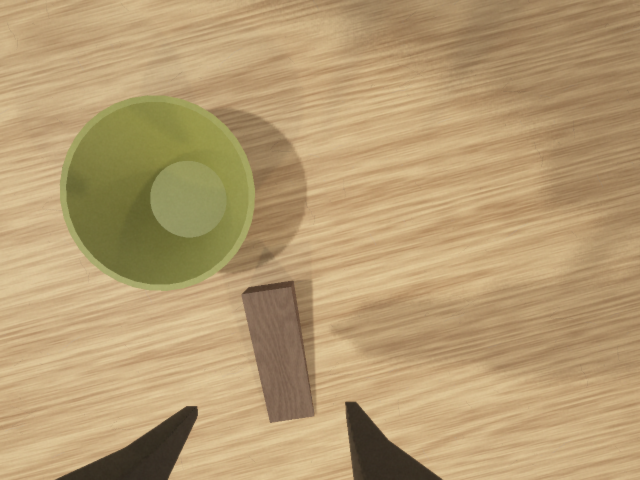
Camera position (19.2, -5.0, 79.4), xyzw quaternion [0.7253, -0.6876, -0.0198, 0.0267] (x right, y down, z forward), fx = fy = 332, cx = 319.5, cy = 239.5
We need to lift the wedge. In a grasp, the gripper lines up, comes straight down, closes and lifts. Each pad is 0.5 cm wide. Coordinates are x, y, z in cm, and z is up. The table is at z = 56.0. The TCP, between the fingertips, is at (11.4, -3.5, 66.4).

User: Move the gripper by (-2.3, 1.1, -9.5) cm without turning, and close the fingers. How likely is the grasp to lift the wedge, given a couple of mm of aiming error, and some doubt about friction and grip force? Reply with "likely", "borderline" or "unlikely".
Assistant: borderline

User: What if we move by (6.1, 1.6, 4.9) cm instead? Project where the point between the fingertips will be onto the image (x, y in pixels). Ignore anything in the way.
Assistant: (191, 282)

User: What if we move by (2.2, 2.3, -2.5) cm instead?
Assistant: (231, 331)

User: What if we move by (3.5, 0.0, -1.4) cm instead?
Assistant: (279, 314)

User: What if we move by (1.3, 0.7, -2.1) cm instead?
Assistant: (263, 354)
